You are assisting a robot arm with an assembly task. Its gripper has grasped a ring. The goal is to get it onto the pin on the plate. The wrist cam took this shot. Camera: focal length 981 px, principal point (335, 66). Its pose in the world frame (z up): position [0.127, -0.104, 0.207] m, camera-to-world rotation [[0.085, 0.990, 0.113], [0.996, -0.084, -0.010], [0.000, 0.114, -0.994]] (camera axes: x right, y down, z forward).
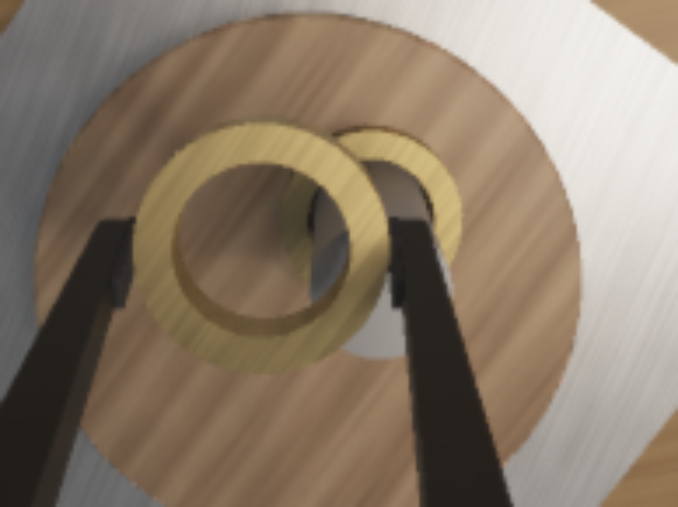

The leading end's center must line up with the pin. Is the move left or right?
Right
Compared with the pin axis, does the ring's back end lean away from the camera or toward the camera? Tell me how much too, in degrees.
Toward, 1 deg
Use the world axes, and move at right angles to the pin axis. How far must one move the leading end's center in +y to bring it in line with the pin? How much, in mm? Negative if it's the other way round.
+16.5
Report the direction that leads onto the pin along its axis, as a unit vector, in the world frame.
[0.00, 0.00, -1.00]
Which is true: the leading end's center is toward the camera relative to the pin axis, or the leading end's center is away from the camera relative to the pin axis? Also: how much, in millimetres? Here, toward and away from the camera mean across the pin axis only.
Toward, 10.5 mm
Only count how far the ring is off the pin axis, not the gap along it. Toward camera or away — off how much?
10.5 mm toward the camera.
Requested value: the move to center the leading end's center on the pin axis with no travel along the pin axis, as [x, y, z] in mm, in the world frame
[12.5, 16.5, 0.0]
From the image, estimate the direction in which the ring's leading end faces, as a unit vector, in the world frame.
[0.01, -0.01, -1.00]
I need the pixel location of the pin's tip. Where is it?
(380, 290)
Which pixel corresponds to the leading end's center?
(264, 235)
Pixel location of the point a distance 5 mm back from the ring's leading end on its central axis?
(262, 245)
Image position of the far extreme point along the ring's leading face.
(261, 352)
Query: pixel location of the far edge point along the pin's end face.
(377, 359)
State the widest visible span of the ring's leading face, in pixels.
243 px
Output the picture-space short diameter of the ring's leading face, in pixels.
236 px
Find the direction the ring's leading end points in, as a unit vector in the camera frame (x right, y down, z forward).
[-0.01, -0.10, 0.99]
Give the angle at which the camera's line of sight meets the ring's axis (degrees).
16 deg
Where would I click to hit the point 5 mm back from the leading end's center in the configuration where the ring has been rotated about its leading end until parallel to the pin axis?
(262, 245)
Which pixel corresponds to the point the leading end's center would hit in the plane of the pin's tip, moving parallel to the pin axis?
(268, 221)
